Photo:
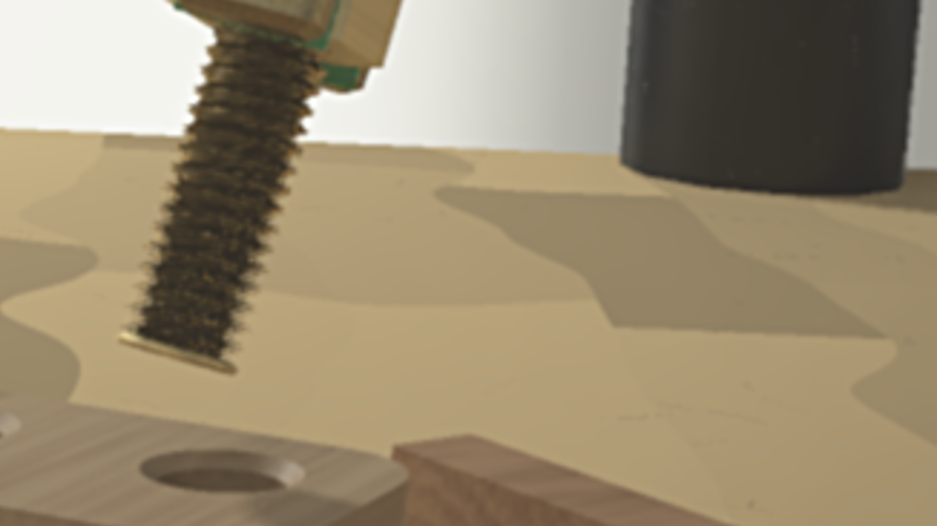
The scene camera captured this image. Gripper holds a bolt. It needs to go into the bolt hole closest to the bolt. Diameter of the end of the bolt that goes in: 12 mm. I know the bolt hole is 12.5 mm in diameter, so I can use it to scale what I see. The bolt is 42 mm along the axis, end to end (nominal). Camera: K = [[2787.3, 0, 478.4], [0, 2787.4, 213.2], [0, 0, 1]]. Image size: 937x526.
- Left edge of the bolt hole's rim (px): (154, 468)
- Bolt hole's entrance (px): (222, 470)
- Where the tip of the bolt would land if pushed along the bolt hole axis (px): (171, 466)
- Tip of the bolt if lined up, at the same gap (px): (227, 363)
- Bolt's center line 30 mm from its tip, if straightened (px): (190, 36)
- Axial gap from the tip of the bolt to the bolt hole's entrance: 10 mm

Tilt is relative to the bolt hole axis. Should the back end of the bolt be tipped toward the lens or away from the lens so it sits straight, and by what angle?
Toward the lens, 14.2°

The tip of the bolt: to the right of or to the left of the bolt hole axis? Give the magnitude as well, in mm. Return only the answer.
Left, 5 mm

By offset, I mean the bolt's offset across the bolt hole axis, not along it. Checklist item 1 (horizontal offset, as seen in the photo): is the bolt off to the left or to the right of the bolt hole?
Left
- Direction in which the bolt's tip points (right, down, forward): [-0.28, 0.96, -0.10]
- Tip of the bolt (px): (176, 359)

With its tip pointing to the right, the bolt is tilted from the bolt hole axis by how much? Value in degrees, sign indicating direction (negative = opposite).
-14.0
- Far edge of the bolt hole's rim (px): (222, 453)
